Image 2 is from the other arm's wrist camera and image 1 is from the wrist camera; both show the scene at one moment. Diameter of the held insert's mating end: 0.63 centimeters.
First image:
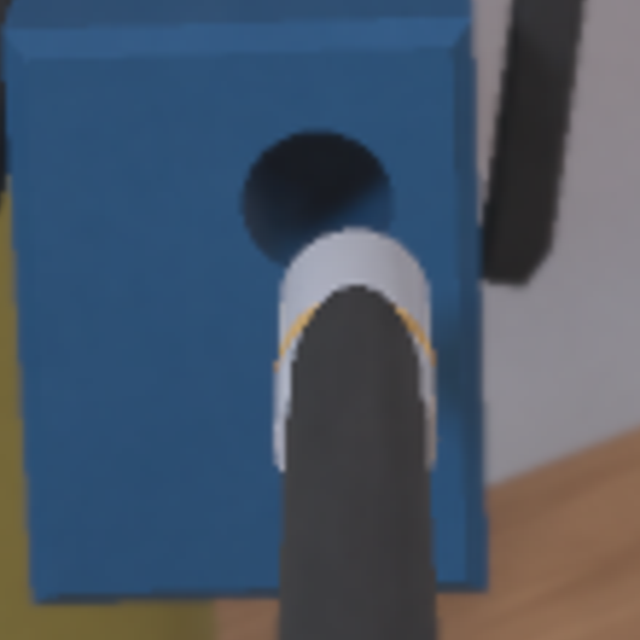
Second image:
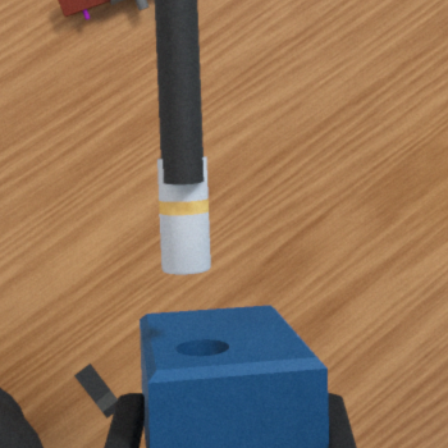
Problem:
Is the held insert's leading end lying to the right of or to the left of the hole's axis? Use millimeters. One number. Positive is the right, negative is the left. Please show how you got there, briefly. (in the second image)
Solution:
Tip at [186, 269], hole at [202, 347]
Gap along the axis ≈ 10.1 mm
Pushed straight in, it lands at [188, 347]
Its miss has a component of 13.8 px to the left
Scale that way ≈ 7.81 px/mm
Offset = 13.8 / 7.81 = 1.8 mm
Final answer: -1.8
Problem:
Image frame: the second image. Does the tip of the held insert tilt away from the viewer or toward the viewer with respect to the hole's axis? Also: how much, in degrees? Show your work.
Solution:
Tip at [186, 269]
30 mm back along its center line: [177, 34]
If it were straight, that would be at [179, 34]
The difference has a component of 0.0 px toward the viewer
At about 0.96 px/mm, that's 0.0 / 0.96 = 0.0 mm
Its tail end leans asin(0.0 / 30) = 0° that way
Final answer: 0 deg
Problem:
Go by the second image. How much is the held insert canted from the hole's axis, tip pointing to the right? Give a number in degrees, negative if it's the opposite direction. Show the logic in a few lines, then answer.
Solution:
Tip at [186, 269]
30 mm back along its center line: [177, 34]
If it were straight, that would be at [179, 34]
The difference has a component of 2.1 px to the left
At about 7.89 px/mm, that's 2.1 / 7.89 = 0.3 mm
Its tail end leans asin(0.3 / 30) = 1° that way, so its tip points to the right
Final answer: 1
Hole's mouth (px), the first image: [317, 203]
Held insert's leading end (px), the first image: [354, 297]
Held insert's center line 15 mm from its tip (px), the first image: [356, 449]
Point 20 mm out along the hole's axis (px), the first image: [309, 384]
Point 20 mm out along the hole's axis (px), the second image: [197, 191]
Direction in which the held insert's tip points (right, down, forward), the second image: [0.04, 1.00, 0.03]
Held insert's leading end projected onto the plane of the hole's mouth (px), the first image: [356, 212]
